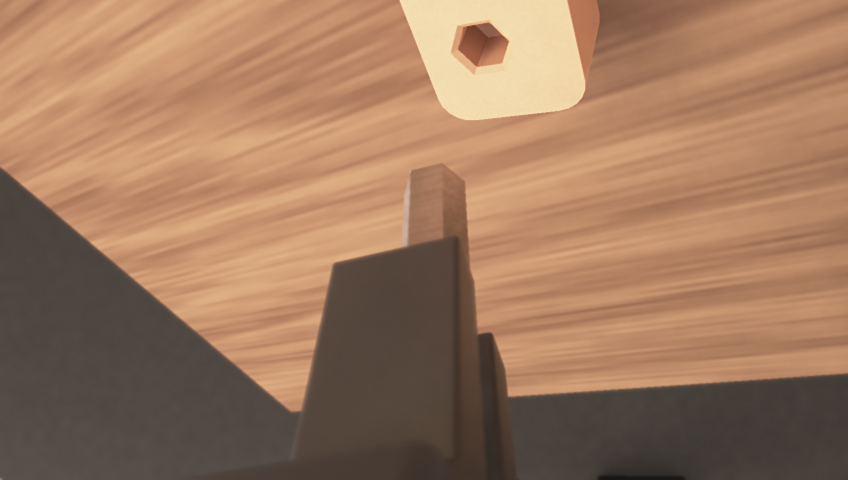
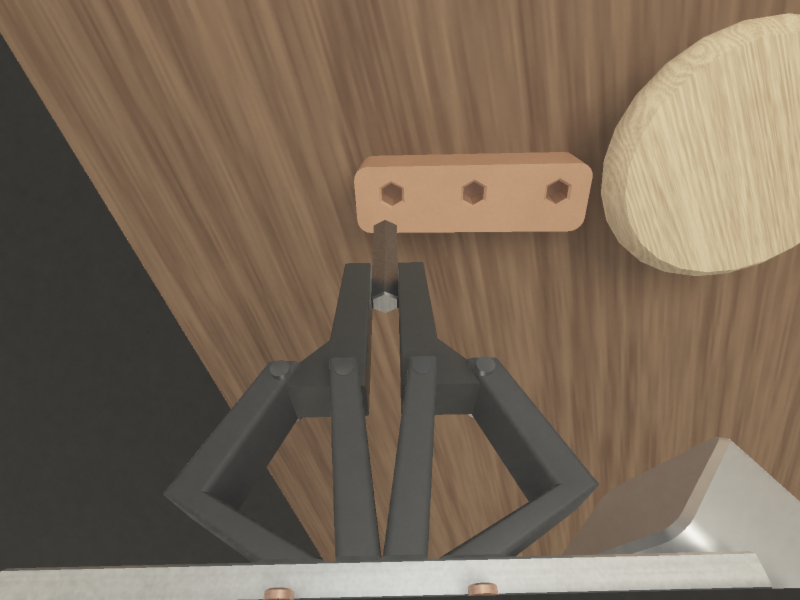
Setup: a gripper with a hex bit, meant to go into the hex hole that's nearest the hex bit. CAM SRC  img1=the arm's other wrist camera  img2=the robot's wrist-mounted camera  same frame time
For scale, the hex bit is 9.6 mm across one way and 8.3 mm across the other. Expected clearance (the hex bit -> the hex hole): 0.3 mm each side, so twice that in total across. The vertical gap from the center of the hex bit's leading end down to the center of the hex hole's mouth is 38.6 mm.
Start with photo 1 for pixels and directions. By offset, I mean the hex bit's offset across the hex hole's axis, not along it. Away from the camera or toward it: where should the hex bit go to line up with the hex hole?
Away from it
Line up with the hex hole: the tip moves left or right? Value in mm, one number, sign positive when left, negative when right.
0.9
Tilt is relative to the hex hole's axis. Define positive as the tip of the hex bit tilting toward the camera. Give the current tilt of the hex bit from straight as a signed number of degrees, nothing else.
-13
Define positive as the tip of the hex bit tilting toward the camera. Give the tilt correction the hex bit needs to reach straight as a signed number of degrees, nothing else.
13
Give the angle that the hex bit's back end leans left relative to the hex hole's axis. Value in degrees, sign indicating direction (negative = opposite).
-12
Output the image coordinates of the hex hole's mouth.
(481, 48)
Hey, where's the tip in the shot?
(434, 186)
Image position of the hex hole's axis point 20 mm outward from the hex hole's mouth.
(456, 114)
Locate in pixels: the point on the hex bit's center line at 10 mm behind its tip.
(434, 227)
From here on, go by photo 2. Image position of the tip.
(385, 229)
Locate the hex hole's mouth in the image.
(391, 195)
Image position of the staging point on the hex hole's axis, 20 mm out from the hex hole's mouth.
(387, 209)
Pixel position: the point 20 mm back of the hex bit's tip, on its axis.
(385, 266)
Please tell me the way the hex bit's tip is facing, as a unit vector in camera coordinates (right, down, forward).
[-0.02, -0.73, 0.68]
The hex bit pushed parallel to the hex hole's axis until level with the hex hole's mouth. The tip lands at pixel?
(392, 198)
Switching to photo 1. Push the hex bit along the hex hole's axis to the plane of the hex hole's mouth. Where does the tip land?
(488, 44)
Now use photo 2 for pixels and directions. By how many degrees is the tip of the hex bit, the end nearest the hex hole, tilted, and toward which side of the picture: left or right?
8° to the left
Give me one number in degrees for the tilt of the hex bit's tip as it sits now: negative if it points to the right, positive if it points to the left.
+8°
